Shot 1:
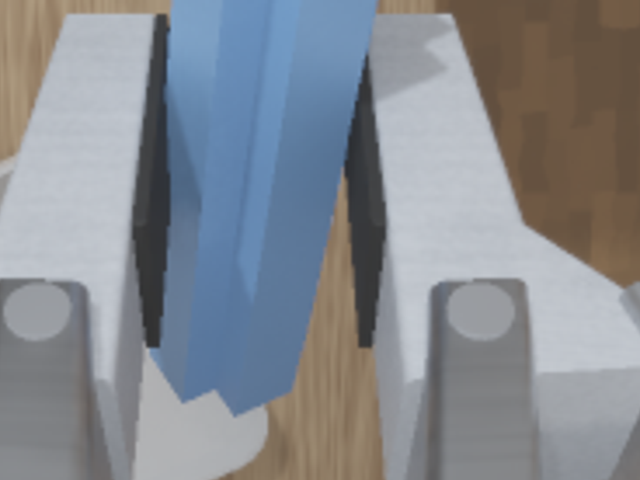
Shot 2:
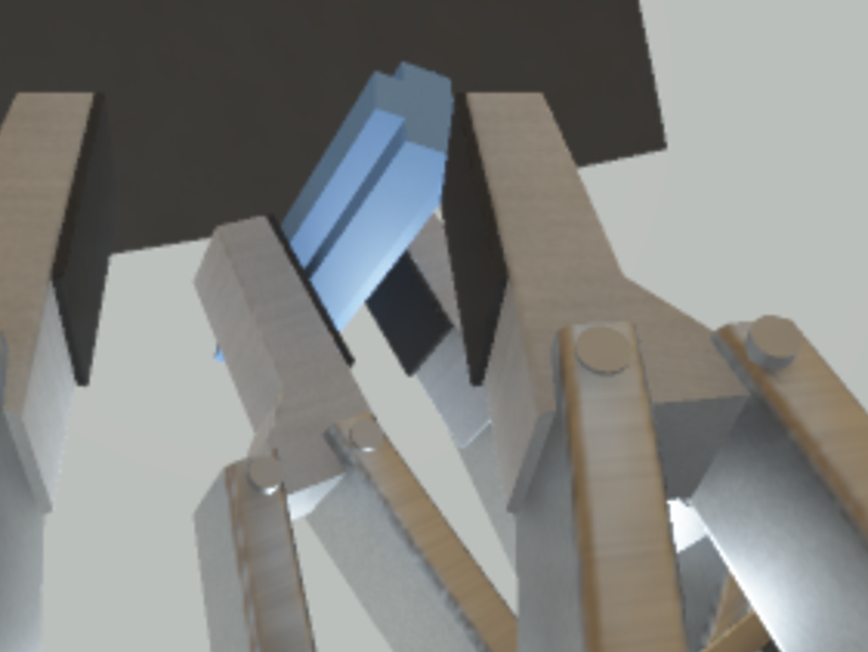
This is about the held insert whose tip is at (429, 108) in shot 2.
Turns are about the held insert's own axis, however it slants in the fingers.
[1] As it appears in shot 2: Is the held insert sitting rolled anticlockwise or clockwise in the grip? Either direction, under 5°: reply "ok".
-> clockwise
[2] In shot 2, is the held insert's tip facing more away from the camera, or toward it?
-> toward
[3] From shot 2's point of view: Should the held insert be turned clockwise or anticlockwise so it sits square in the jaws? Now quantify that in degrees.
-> anticlockwise, 31.9°
